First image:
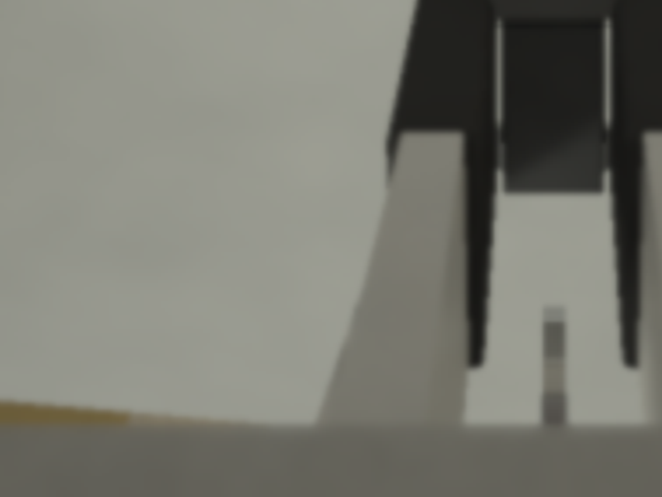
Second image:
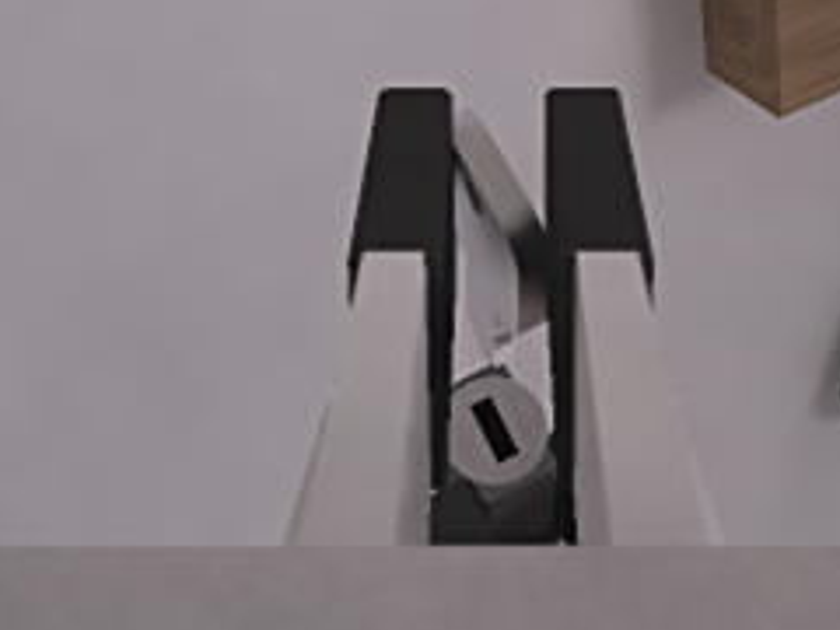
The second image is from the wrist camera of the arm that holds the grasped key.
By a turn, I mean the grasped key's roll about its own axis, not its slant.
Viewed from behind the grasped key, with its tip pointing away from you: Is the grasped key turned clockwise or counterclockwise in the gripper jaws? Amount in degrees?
27° counterclockwise

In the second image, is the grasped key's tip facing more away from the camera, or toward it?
away
